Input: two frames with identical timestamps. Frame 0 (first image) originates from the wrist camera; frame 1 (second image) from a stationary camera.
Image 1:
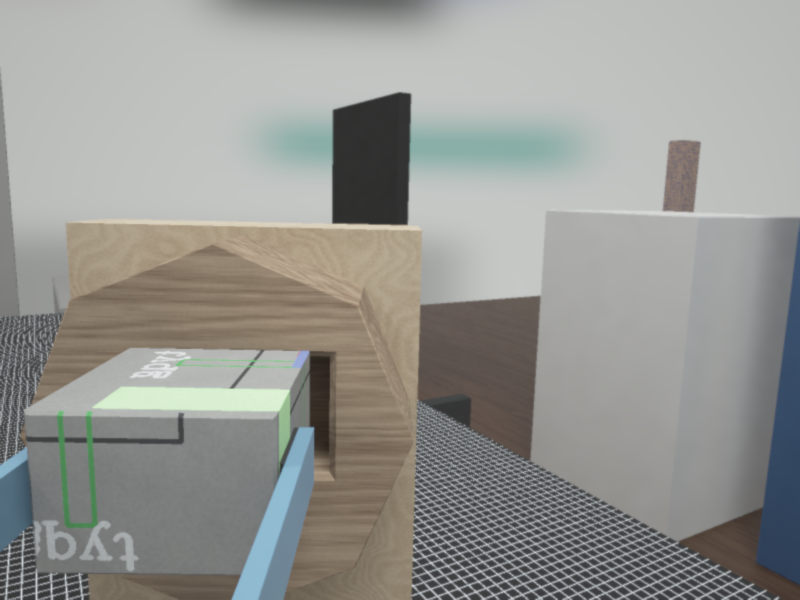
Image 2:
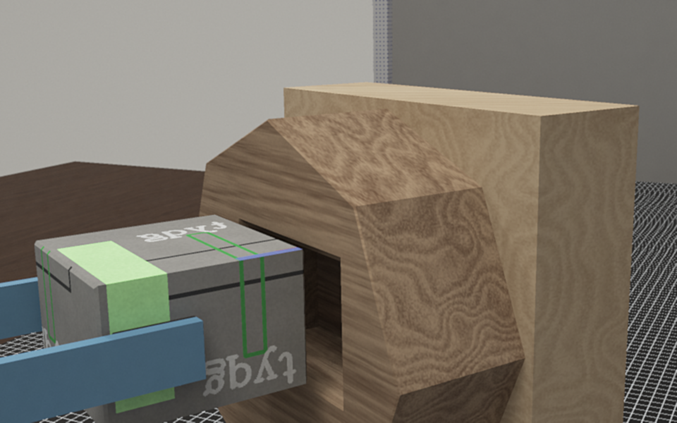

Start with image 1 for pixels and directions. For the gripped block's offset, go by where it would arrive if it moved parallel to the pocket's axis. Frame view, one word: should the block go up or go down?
down

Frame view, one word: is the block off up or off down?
up

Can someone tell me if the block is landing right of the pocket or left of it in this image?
It's landing left of it.

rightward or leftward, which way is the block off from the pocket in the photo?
leftward

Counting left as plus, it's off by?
4.2 mm
